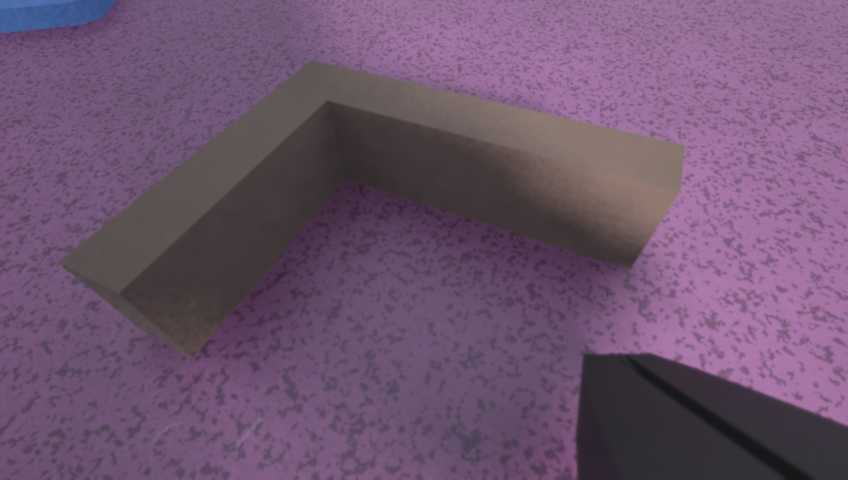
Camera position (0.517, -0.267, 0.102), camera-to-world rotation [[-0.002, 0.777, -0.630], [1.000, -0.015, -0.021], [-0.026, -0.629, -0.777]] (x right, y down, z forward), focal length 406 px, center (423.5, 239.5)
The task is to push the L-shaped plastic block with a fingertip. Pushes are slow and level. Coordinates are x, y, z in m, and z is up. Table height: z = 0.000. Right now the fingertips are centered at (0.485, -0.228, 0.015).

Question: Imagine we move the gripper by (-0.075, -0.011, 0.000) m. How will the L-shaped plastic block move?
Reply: It slides, and turns counterclockwise by about 20° (seen from above).

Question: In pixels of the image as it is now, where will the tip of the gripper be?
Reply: (514, 151)

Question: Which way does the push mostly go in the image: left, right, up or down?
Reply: up

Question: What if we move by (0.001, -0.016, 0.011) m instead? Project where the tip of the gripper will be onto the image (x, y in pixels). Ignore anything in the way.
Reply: (551, 358)

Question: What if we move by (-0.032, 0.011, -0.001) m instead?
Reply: (618, 257)

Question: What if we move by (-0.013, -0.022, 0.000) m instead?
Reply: (501, 320)

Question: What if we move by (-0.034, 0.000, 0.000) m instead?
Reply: (575, 249)
